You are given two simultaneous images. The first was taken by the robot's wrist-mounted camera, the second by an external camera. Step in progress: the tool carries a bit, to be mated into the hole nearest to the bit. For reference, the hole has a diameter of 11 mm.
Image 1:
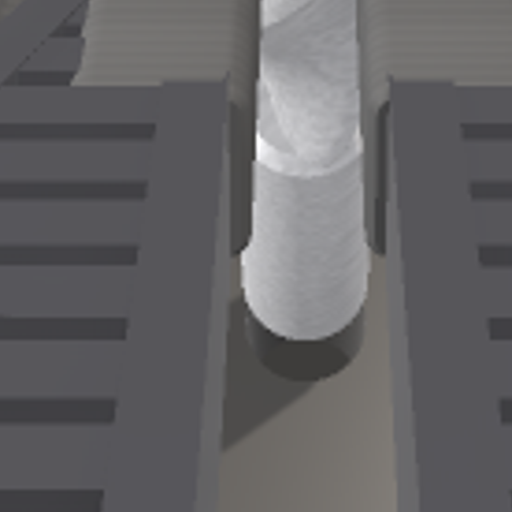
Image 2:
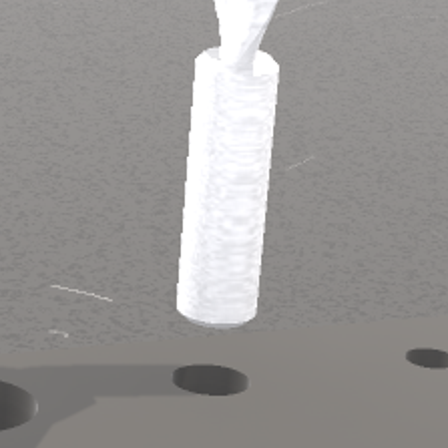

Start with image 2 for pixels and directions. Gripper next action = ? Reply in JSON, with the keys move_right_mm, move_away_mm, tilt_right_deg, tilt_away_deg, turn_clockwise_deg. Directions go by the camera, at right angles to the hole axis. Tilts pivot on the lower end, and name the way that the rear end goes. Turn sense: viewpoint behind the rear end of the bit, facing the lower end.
{"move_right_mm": 0.0, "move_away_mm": -0.1, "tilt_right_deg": 0, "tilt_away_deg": 0, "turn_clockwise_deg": 0}
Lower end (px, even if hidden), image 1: (305, 283)
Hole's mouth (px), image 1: (306, 321)
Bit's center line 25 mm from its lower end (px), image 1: (305, 165)
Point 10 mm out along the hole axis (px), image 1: (306, 281)
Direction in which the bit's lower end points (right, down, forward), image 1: [-0.01, 0.57, 0.82]
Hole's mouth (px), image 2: (210, 379)
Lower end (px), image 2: (215, 316)
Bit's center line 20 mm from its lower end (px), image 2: (228, 175)
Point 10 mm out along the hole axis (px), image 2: (216, 311)
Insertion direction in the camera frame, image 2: [-0.11, 0.91, 0.39]
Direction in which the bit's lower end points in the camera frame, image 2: [-0.11, 0.91, 0.39]
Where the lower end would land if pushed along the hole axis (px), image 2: (210, 379)
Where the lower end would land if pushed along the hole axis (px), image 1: (305, 320)
